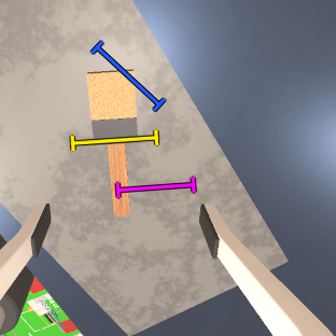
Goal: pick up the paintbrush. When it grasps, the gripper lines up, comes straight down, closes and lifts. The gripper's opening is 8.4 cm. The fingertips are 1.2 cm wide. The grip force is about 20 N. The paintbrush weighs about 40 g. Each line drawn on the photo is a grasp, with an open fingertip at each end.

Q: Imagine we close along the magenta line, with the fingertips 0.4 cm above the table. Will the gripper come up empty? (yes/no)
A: yes
